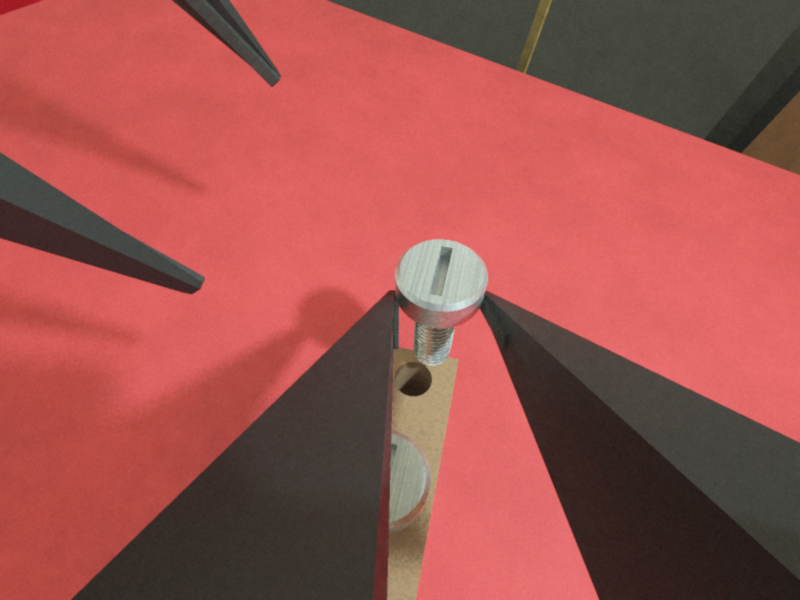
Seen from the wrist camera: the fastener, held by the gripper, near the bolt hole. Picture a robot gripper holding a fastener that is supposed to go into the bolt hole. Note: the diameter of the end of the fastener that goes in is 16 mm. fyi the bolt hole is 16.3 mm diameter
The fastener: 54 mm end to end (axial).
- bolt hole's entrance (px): (413, 378)
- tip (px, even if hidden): (431, 350)
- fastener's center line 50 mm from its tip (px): (440, 277)
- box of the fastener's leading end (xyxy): [414, 335, 448, 365]
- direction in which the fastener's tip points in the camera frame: [0.00, 0.58, 0.81]
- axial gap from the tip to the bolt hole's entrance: 8.6 mm
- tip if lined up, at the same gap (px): (413, 370)
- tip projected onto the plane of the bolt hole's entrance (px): (430, 359)
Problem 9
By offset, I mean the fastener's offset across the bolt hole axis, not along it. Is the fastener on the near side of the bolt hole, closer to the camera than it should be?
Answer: No
